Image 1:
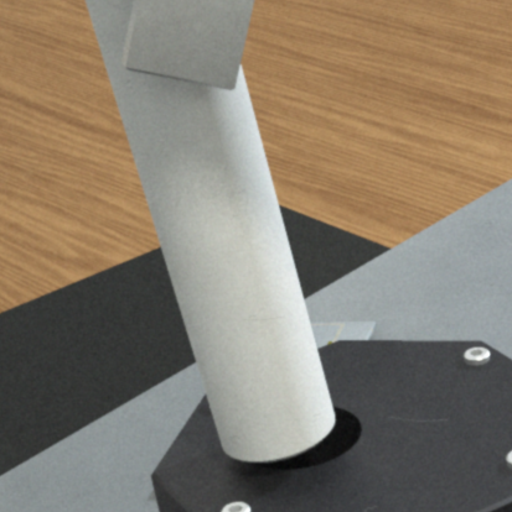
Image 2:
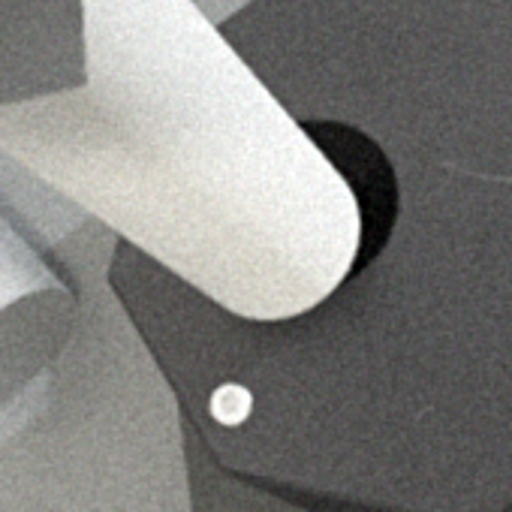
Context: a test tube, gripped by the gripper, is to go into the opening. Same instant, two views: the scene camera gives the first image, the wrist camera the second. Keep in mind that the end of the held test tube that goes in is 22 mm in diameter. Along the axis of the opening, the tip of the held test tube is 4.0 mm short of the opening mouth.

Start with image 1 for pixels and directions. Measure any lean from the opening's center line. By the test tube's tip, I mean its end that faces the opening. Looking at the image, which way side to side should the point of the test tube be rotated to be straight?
Left
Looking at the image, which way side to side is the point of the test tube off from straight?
Right
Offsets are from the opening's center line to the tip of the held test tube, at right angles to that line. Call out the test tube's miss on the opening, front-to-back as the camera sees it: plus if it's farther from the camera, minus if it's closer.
-5 mm
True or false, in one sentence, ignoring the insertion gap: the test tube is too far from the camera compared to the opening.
False, it is not too far from the camera.
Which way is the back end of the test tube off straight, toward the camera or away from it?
Away from the camera, by 2°.
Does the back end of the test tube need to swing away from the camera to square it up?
No
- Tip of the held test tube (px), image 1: (279, 434)
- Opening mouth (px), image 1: (300, 436)
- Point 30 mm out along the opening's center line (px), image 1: (275, 298)
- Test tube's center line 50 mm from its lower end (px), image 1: (210, 193)
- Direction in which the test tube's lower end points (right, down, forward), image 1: [0.18, 0.86, 0.47]
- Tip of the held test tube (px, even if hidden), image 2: (277, 238)
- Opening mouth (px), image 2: (307, 205)
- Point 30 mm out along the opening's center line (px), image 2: (242, 117)
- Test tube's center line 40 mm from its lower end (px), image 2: (140, 114)
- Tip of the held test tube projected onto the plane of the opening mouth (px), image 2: (285, 247)
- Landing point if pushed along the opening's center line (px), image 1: (283, 452)
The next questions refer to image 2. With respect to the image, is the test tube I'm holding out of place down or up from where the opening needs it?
down
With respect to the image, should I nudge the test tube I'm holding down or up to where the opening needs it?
up
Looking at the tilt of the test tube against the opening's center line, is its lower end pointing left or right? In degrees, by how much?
Right, 5°
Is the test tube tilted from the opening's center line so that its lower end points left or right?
Right
